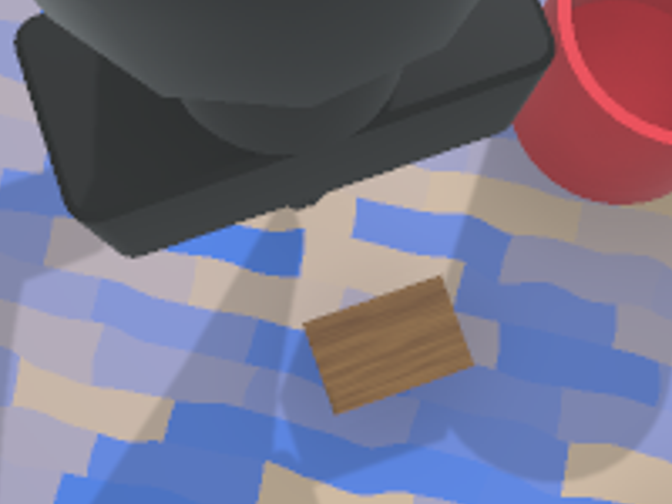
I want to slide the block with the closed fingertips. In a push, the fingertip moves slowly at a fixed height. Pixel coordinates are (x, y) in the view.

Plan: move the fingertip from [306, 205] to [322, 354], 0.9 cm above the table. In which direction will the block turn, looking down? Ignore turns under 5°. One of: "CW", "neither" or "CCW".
CCW
